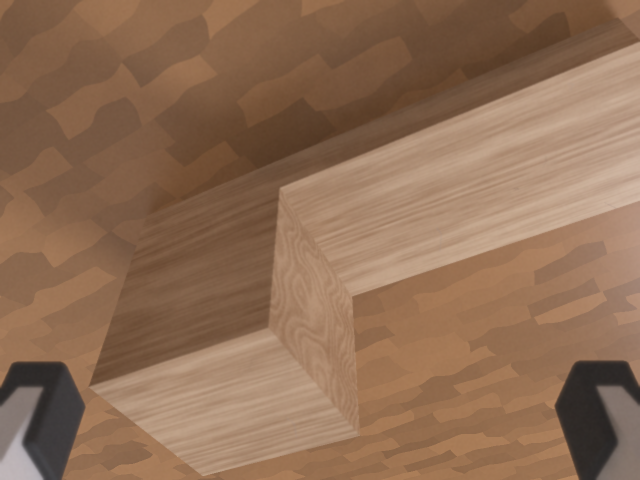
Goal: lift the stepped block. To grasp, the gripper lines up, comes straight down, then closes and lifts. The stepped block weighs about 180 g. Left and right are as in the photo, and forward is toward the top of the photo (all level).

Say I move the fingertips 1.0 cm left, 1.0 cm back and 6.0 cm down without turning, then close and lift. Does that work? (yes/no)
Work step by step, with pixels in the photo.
Open fingertips: [114, 225] and [452, 225]
Their height above the table: 3.4 cm
Way in: clear.
The fingers overlap it by 3.7 cm from their tips.
They meet a corner or a slope.
That's too steep for friction to hold.
Answer: no

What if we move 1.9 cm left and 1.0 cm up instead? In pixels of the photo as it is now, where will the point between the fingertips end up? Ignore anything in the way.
[217, 431]

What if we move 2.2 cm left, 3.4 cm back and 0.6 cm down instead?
[230, 446]

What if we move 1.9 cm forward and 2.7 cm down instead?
[319, 223]
